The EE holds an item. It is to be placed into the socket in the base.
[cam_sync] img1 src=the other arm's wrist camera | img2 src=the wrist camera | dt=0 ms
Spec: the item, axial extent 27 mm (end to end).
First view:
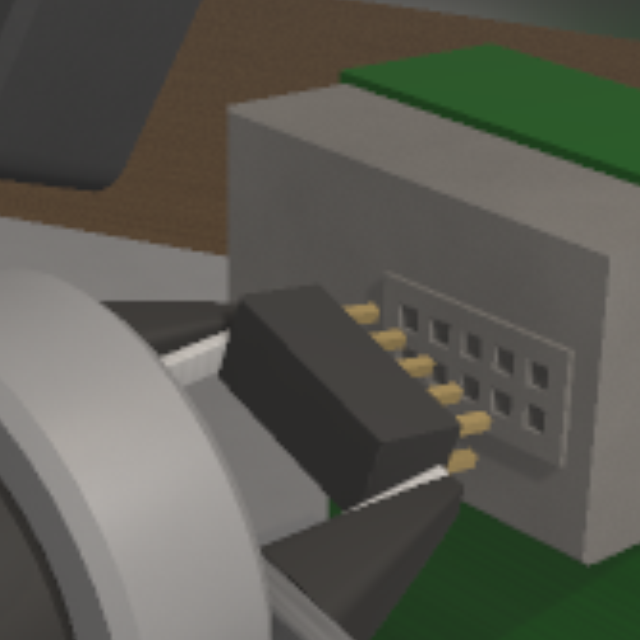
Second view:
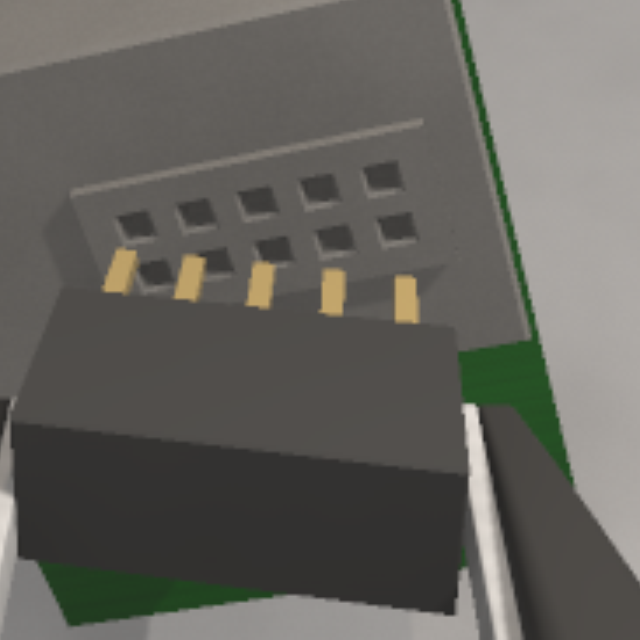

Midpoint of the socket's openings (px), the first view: (469, 368)
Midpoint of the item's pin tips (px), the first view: (422, 383)
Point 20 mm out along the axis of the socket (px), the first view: (384, 396)
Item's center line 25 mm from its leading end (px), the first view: (304, 406)
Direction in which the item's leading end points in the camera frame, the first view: [0.72, -0.17, 0.68]
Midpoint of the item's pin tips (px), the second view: (263, 300)
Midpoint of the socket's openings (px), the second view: (265, 229)
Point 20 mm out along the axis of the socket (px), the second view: (261, 363)
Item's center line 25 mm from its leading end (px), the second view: (234, 500)
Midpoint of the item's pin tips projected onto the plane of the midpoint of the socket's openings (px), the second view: (265, 229)
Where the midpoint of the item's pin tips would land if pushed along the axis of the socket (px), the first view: (469, 368)
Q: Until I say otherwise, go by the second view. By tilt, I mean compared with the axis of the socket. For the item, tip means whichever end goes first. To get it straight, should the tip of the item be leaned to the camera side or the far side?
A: Lean it 3° to the camera side.
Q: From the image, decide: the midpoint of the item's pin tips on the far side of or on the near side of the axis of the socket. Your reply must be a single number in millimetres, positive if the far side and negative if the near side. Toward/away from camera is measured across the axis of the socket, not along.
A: 0.0
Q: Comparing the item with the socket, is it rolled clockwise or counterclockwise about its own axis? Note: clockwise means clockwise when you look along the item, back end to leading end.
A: Clockwise
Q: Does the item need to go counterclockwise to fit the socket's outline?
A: Yes
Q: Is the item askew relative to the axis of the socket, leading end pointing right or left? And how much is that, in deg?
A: Right, 5°
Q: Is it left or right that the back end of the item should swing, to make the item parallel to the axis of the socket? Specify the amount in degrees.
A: Right, 5°
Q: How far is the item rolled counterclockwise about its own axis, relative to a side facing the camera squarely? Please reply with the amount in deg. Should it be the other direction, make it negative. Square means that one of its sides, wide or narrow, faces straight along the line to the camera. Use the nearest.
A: 5
